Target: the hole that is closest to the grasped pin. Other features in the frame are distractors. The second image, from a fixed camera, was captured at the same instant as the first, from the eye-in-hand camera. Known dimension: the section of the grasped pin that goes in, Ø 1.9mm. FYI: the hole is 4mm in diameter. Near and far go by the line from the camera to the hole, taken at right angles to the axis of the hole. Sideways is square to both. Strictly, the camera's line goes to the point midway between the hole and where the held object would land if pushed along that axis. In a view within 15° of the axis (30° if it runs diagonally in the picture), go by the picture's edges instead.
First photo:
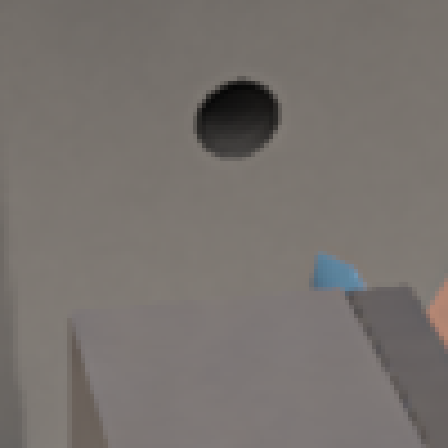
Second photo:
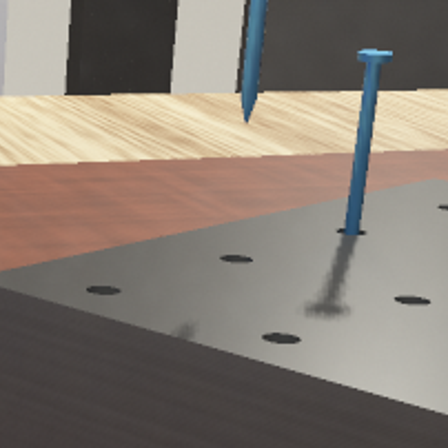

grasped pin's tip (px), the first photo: (320, 255)
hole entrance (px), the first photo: (237, 119)
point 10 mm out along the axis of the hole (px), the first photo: (278, 200)
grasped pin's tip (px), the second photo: (246, 123)
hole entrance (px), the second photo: (236, 259)
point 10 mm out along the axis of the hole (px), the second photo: (245, 176)
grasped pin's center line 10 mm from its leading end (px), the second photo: (255, 35)
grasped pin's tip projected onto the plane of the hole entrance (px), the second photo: (231, 258)
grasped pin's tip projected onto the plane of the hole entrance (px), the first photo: (249, 119)
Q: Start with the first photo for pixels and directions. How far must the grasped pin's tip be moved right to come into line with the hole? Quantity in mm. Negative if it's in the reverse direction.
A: -0.5
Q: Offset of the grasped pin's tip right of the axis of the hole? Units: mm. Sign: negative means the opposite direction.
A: 0.5
